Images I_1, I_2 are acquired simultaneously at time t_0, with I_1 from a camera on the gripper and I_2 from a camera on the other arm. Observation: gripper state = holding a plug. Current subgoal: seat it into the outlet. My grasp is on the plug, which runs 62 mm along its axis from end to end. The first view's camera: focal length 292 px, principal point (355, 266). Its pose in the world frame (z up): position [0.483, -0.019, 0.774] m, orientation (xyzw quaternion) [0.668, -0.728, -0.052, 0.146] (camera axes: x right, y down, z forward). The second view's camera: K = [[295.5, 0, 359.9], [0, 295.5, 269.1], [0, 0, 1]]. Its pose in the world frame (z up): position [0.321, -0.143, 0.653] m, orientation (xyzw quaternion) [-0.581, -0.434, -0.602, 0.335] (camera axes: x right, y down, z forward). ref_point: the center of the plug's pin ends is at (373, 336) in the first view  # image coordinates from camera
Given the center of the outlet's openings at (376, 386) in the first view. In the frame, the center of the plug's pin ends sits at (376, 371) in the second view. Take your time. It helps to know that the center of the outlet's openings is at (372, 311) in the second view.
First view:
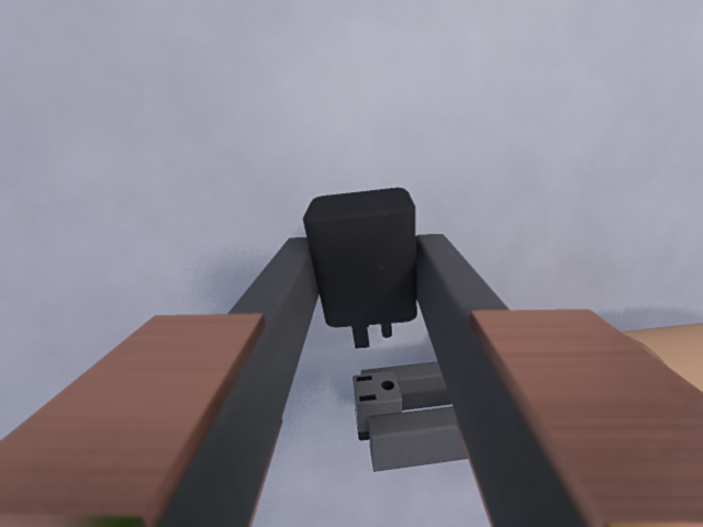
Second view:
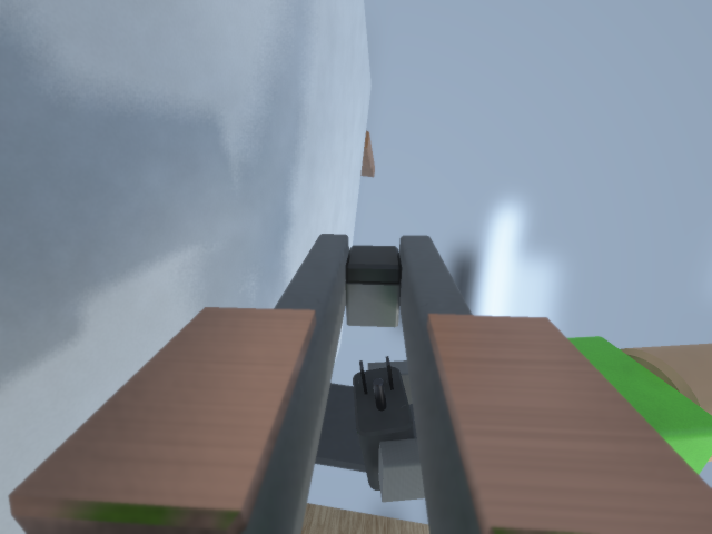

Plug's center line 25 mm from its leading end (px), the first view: (368, 290)
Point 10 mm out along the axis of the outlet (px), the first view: (375, 370)
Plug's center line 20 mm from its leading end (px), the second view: (380, 400)
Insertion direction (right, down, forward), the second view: [0.00, -0.92, -0.40]
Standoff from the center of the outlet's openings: 31.4 mm
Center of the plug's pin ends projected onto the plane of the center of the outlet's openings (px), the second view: (377, 311)
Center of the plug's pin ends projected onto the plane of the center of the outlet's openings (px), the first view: (375, 389)
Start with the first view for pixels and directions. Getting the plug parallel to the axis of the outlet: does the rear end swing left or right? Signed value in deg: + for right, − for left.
3.5
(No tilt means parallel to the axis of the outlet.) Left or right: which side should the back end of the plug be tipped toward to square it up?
Right
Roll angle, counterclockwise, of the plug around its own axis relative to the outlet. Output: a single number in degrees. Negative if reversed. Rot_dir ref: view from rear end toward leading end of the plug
-7.6
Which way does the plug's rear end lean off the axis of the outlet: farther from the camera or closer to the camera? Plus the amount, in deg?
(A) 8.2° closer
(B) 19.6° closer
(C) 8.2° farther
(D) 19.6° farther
A
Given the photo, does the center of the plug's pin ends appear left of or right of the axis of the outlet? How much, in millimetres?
0.2 mm left
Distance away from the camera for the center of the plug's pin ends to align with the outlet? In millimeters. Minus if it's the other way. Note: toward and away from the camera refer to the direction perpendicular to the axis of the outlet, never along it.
2.1
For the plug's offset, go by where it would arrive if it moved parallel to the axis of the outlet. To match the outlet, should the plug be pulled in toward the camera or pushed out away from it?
Pushed out
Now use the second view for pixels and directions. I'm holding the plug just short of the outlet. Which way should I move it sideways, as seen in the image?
Left.
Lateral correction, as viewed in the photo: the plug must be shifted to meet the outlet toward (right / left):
Left
